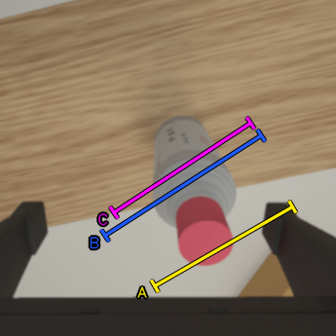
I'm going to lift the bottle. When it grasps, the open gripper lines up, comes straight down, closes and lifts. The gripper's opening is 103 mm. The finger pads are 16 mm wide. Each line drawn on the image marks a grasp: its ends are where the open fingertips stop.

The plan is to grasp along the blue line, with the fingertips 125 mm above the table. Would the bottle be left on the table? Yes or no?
Yes
